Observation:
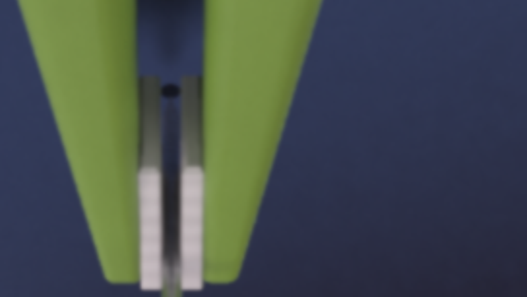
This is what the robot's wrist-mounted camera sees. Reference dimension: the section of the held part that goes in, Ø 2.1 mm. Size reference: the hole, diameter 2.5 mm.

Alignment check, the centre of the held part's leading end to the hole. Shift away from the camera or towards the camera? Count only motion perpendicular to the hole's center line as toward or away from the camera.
away
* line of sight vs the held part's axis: 46°
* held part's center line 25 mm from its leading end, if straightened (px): (175, 273)
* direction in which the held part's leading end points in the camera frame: [0.00, -0.80, 0.60]

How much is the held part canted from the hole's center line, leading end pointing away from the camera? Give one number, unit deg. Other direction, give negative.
1
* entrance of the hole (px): (170, 91)
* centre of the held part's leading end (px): (170, 97)

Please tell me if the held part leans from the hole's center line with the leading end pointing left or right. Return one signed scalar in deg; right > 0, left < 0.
1
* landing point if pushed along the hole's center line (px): (170, 81)
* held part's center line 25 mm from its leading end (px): (171, 271)
